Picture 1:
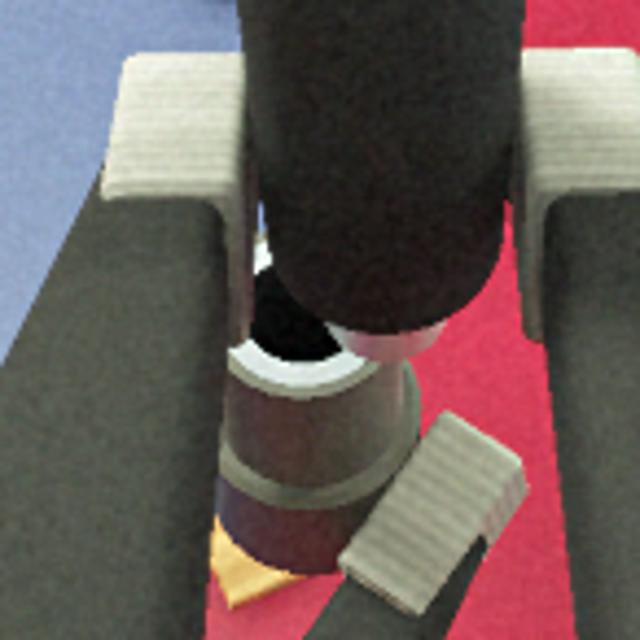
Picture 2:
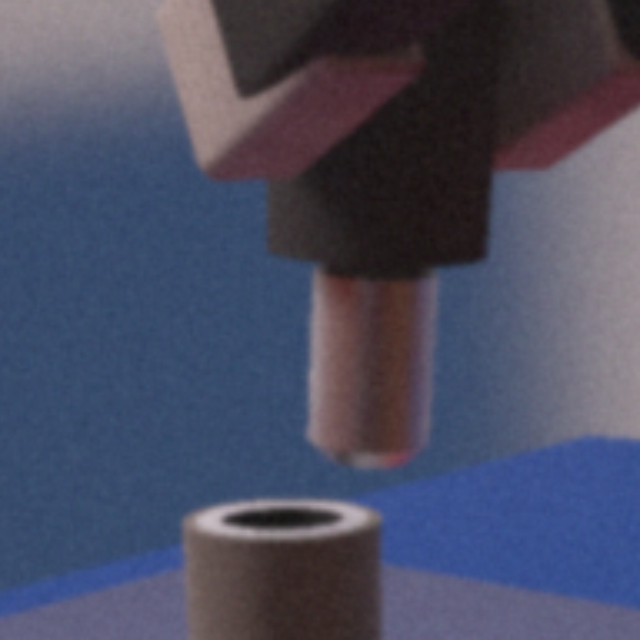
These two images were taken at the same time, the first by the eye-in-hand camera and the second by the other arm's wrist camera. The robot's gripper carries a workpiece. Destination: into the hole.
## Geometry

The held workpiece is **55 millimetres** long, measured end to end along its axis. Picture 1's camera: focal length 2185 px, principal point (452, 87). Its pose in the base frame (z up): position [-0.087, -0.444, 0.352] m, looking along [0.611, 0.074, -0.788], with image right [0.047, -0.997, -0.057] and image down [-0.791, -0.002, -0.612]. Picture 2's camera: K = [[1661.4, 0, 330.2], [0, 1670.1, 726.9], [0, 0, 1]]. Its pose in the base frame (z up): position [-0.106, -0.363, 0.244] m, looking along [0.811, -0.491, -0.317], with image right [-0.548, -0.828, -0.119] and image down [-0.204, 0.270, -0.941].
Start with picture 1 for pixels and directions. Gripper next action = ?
Swing the workpiece's back end 5.5° to the far side, pivoting on its leading end. Shift the workpiece 5.7 mm left and 2.8 mm to the far side. Then push it straight in.
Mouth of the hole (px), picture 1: (304, 308)
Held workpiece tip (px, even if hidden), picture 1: (386, 312)
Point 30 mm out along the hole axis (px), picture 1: (289, 64)
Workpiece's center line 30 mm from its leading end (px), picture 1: (383, 104)
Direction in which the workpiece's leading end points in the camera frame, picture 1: [-0.02, 0.49, 0.87]
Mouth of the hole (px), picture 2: (282, 518)
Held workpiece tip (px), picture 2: (367, 457)
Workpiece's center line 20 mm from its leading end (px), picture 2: (380, 158)
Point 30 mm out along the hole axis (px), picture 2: (269, 61)
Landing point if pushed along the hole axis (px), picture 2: (368, 513)
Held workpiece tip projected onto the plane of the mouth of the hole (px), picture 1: (385, 339)
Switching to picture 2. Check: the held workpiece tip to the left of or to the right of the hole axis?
Right
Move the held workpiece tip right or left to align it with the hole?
Left
